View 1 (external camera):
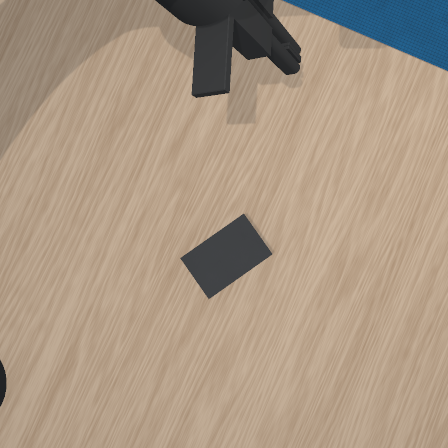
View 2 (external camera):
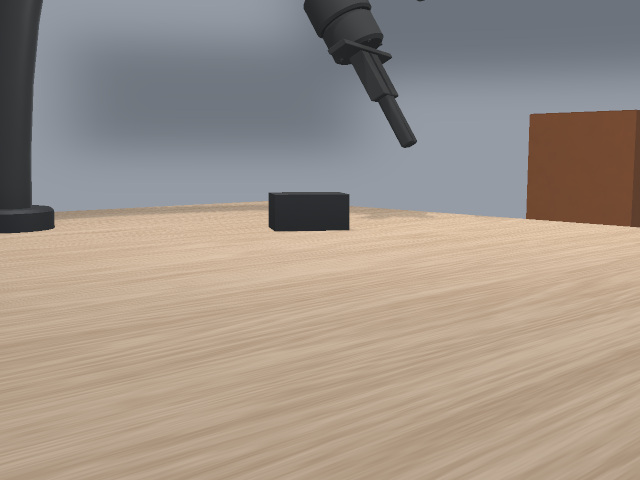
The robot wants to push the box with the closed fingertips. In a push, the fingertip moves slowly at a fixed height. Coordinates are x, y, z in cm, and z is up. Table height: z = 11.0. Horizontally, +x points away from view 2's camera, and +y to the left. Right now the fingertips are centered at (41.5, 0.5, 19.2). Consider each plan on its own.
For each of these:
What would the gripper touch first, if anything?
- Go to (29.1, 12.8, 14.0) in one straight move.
The box
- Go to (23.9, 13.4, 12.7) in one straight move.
The box
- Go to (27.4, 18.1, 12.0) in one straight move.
The box
